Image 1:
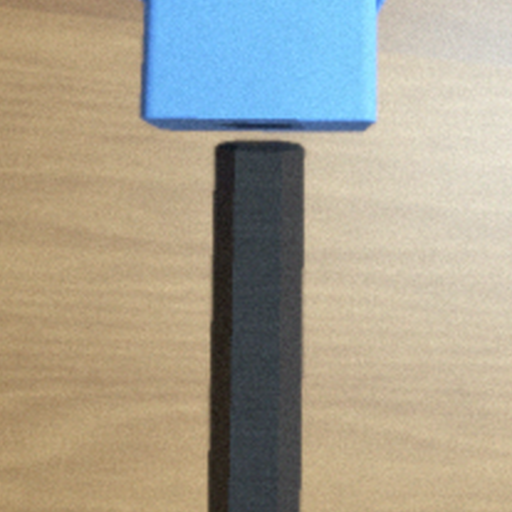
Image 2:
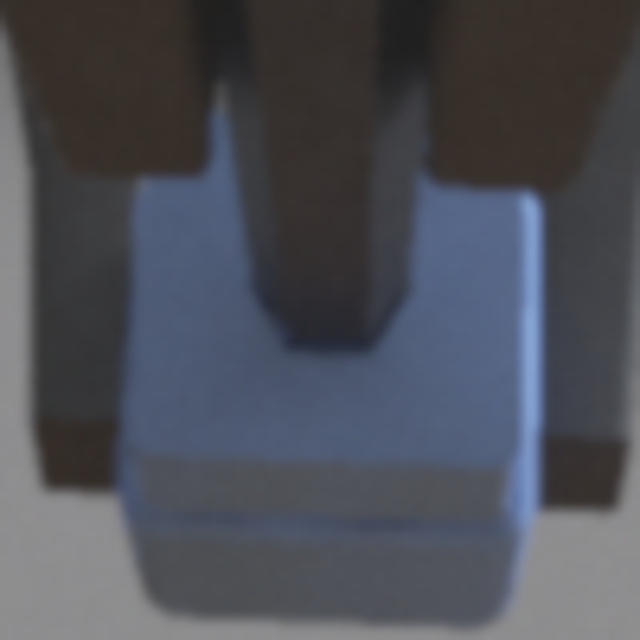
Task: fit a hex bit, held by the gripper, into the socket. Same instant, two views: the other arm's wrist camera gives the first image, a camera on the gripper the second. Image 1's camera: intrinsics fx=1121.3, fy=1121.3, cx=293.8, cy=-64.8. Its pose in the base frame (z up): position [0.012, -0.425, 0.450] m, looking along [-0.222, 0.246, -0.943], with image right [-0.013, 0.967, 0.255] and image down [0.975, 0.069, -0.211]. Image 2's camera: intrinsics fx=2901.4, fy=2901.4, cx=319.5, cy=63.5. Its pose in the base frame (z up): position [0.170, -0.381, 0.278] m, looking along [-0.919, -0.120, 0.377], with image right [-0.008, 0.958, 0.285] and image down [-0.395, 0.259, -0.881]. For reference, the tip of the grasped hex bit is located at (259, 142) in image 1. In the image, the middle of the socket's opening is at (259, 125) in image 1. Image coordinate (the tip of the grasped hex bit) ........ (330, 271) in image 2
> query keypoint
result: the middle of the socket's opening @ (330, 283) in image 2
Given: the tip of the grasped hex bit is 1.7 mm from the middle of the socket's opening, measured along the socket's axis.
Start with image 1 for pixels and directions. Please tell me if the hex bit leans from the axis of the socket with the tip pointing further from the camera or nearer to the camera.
Nearer

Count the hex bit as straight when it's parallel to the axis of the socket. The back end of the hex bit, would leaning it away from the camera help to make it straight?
No

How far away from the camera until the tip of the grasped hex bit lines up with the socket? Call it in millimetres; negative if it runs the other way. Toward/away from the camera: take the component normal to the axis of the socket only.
0.1
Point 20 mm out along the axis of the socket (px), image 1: (256, 323)
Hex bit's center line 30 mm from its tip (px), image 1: (255, 436)
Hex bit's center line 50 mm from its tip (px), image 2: (321, 27)
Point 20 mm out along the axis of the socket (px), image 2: (329, 160)
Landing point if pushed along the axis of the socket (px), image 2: (330, 281)
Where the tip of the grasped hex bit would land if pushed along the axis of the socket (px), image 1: (259, 125)

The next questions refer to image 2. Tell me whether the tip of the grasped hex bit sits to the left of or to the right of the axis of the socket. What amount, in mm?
0.0 mm
